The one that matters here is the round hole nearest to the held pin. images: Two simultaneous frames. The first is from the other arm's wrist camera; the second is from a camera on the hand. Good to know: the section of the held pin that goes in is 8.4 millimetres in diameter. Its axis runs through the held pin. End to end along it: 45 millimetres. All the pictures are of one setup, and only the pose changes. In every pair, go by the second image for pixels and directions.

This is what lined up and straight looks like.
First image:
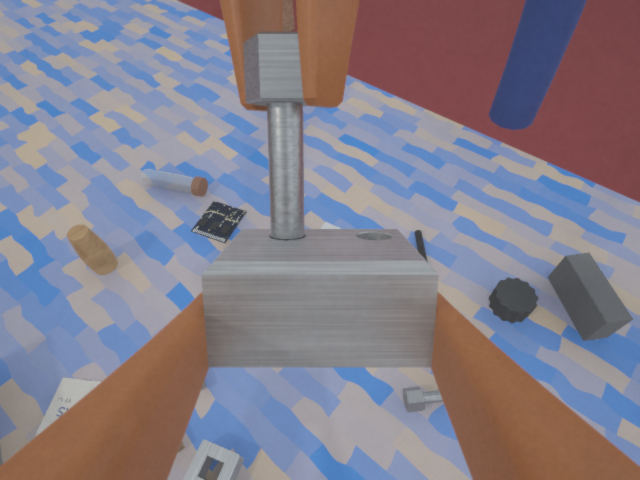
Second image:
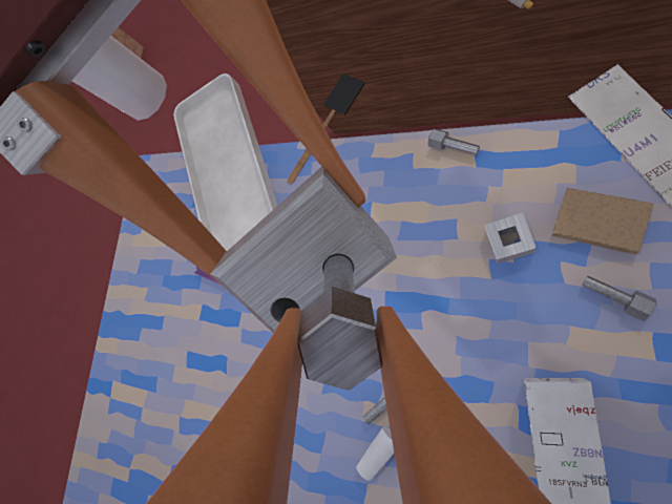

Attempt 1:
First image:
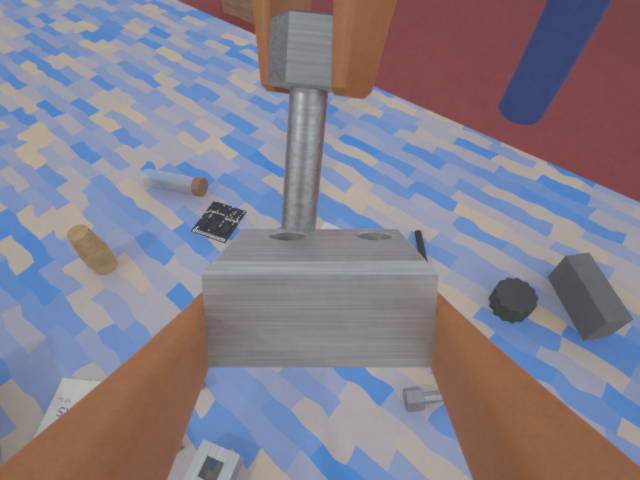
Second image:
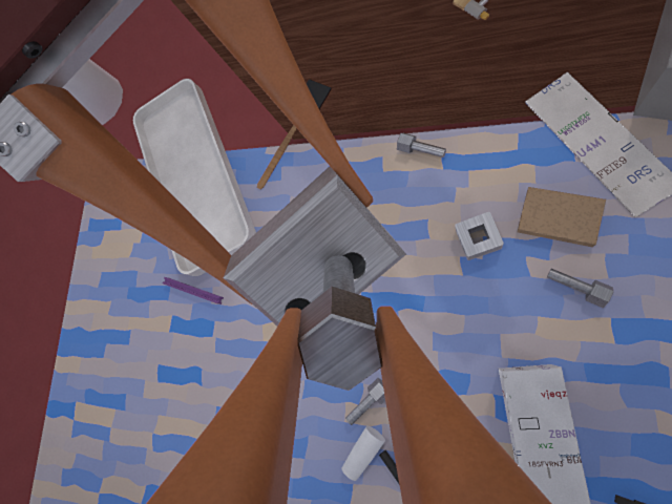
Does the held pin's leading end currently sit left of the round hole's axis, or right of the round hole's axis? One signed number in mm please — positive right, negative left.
-4.0

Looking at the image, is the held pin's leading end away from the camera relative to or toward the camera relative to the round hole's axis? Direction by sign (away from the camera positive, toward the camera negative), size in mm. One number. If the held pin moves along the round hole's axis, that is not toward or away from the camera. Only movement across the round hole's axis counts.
-2.2

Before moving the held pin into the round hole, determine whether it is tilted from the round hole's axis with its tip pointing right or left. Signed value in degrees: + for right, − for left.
+6

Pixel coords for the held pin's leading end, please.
(338, 268)

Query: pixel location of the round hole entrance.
(351, 266)

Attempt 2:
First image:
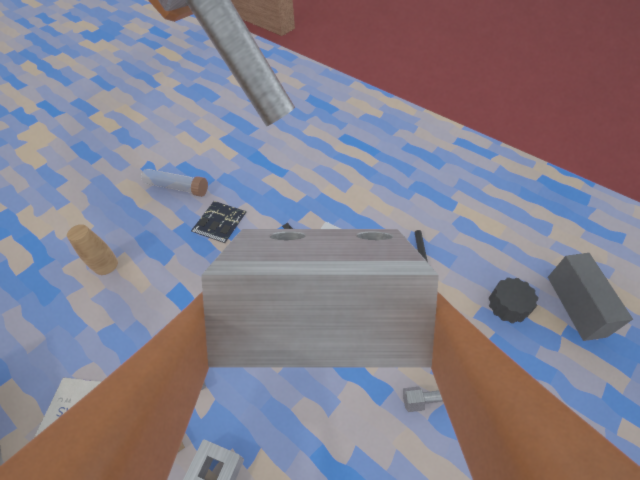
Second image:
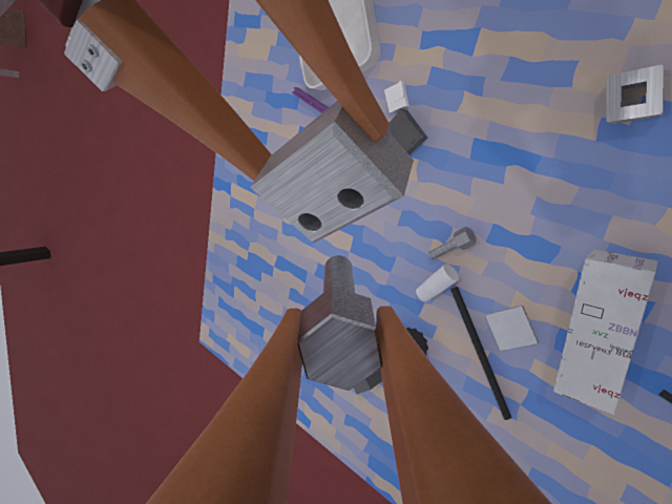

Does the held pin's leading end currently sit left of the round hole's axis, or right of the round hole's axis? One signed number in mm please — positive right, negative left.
+4.2

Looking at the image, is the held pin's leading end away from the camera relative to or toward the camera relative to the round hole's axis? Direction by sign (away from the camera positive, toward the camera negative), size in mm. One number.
+0.9

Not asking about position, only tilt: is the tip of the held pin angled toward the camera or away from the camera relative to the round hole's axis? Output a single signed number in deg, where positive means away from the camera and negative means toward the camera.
+32

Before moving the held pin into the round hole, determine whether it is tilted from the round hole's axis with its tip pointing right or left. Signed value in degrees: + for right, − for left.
-7

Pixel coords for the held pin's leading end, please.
(338, 268)

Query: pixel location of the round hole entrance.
(350, 199)

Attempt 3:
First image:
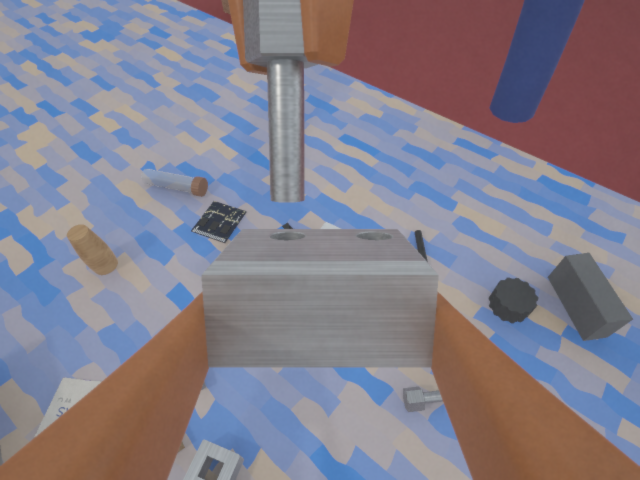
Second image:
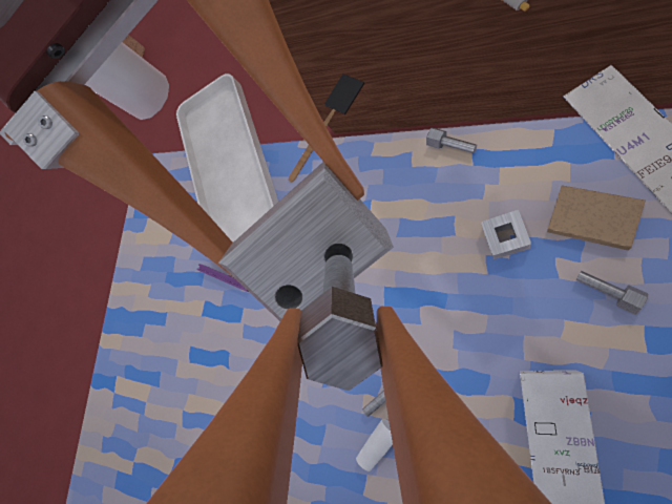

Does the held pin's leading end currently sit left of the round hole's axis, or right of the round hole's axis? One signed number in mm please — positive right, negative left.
-0.1

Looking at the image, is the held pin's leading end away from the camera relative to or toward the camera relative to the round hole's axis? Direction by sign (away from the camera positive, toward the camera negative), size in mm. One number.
+0.1

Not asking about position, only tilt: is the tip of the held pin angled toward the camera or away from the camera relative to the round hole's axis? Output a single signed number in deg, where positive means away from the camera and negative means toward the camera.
0

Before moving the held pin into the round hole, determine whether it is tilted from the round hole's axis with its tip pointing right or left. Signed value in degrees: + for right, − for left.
0

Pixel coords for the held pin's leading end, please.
(338, 268)

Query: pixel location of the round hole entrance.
(338, 257)

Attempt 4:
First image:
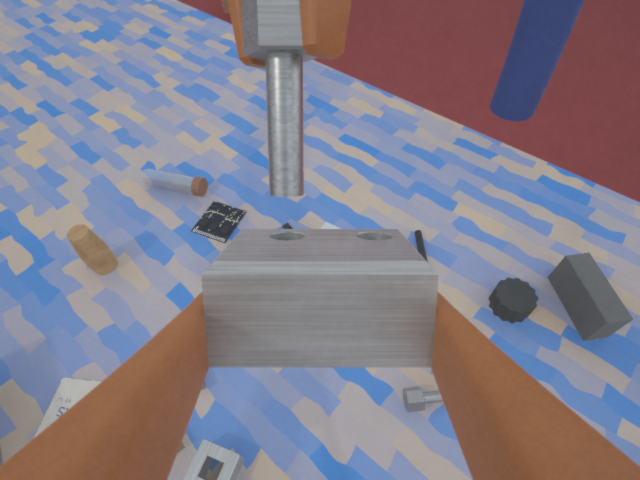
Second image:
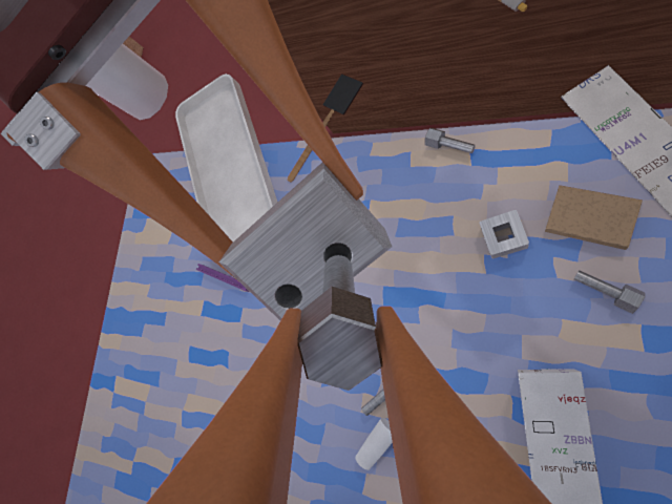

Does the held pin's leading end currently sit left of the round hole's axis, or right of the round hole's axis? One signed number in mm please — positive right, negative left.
0.0

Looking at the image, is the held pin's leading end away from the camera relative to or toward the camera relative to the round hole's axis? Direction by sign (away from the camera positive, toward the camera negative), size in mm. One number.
0.0

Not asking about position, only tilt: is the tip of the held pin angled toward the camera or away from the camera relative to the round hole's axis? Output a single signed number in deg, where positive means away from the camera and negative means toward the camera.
0

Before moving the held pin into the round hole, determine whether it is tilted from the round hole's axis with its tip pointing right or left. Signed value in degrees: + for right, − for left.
0

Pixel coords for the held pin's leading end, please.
(338, 268)

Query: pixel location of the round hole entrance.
(337, 256)
